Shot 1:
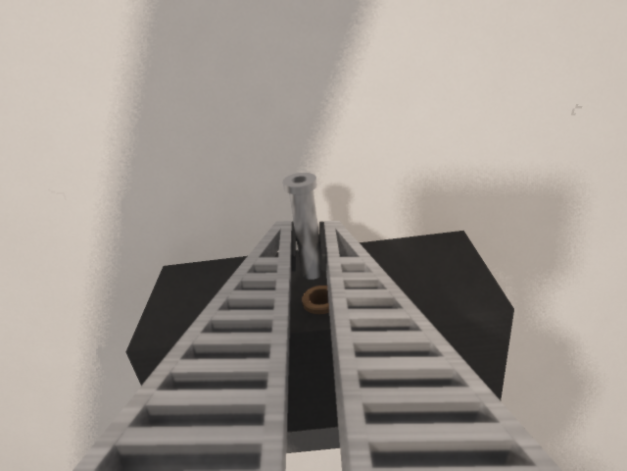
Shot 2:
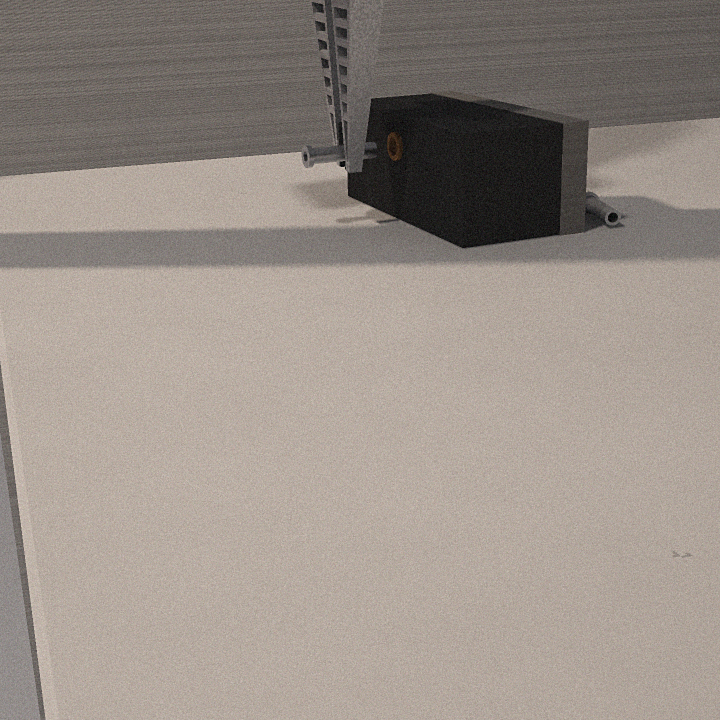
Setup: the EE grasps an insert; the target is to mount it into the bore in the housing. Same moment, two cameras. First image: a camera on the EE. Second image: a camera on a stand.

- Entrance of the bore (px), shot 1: (320,296)
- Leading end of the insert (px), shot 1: (312,272)
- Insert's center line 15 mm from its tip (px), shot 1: (306,226)
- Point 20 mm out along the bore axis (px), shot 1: (313,238)
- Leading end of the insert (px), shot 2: (374,149)
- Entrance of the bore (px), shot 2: (392,146)
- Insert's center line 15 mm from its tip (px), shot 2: (338,153)
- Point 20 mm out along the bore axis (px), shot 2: (346,151)
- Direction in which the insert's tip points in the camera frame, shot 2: [0.91, -0.16, 0.37]
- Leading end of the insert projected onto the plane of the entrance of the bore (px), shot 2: (394,147)
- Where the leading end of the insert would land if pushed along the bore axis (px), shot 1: (316,296)

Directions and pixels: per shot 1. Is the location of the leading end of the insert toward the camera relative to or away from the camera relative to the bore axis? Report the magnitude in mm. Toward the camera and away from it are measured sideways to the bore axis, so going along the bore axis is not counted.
0 mm
